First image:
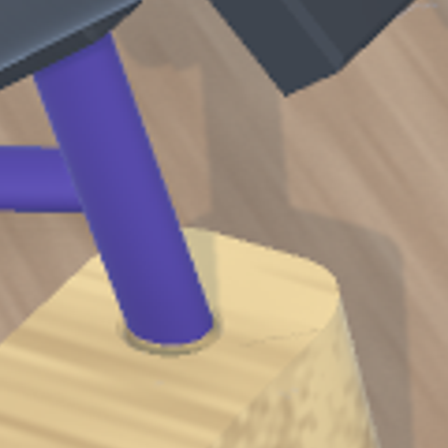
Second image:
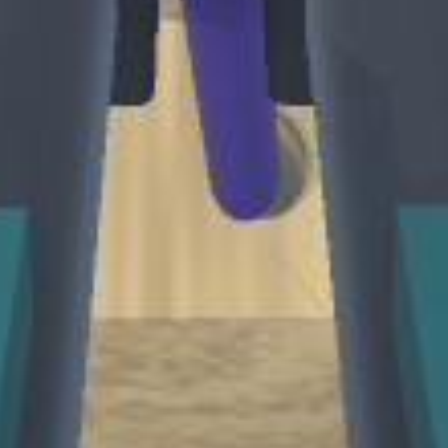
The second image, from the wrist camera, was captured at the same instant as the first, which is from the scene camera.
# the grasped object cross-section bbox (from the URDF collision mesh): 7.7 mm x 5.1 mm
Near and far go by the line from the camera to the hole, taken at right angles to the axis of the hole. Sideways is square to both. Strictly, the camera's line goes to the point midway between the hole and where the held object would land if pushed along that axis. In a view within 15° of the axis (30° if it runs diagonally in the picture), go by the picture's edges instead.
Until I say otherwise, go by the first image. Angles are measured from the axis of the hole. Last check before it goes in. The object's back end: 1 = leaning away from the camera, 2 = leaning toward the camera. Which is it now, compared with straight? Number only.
2

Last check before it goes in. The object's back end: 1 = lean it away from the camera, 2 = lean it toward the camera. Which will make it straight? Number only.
1

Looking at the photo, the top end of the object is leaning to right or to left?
left

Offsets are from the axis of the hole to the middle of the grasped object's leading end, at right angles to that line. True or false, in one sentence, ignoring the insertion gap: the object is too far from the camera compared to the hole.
False, it is not too far from the camera.

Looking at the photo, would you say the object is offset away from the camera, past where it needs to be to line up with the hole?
No
